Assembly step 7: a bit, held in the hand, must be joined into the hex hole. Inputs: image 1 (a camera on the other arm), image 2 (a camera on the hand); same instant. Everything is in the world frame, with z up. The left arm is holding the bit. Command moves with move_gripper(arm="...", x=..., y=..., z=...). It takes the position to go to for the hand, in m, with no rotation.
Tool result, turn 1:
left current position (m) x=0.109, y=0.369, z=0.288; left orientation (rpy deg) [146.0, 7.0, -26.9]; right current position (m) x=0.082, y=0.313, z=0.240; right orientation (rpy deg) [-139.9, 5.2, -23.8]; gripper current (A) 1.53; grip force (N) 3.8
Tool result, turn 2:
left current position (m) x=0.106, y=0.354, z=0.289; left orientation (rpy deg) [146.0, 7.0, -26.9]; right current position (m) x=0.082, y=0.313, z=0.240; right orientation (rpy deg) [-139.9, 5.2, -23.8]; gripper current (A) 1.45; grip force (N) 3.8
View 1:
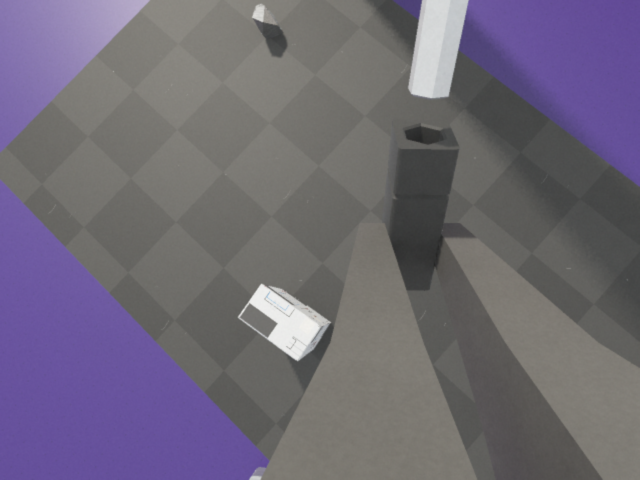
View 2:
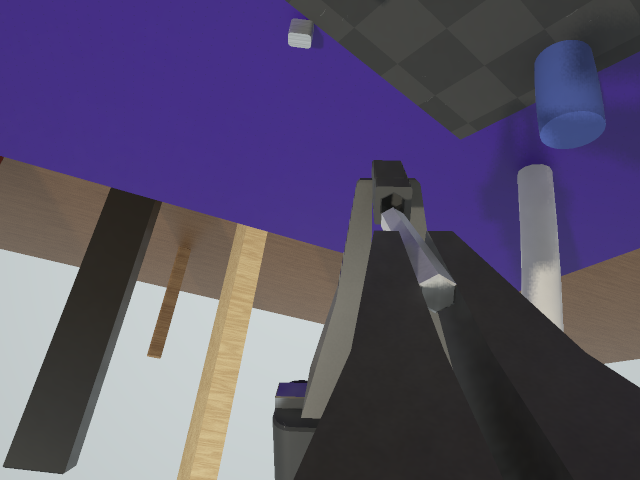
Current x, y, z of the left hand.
x=0.106, y=0.354, z=0.289
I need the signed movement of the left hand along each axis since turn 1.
x=-0.003, y=-0.015, z=0.001
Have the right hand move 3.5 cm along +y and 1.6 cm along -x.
move_gripper(arm="right", x=0.066, y=0.348, z=0.240)
